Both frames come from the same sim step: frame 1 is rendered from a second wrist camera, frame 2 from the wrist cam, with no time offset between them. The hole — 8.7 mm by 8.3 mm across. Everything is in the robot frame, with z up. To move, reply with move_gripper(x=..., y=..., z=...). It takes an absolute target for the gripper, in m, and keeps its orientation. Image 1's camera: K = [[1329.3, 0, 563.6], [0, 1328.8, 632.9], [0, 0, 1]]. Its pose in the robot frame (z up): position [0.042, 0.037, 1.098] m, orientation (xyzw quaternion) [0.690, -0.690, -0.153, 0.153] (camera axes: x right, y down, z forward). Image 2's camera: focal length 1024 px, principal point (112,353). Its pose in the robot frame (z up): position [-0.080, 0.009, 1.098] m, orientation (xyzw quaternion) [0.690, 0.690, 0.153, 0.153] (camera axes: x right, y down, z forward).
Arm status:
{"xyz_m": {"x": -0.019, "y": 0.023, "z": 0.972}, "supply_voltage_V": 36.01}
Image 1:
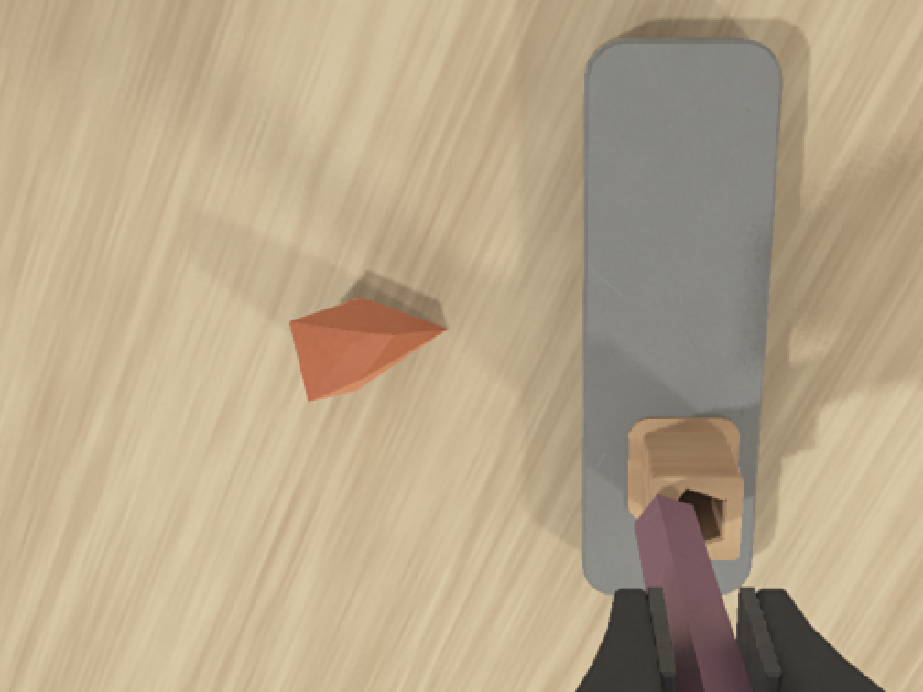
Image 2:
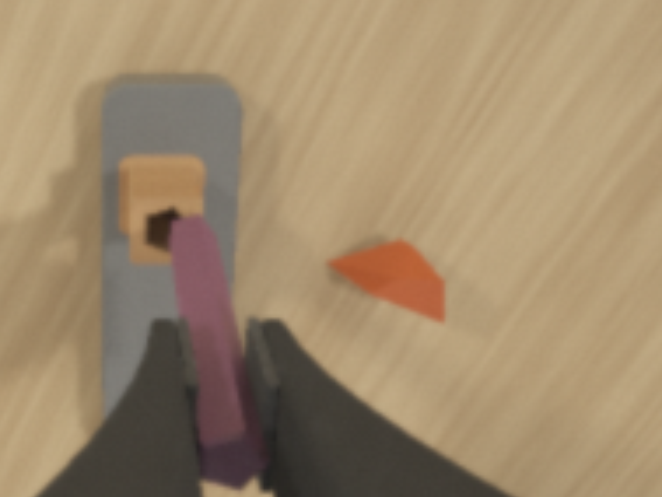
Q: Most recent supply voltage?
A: 36.01 V
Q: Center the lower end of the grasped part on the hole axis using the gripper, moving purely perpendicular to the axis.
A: move_gripper(x=-0.019, y=0.019, z=0.972)
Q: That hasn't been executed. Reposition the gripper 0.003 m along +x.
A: move_gripper(x=-0.016, y=0.023, z=0.972)
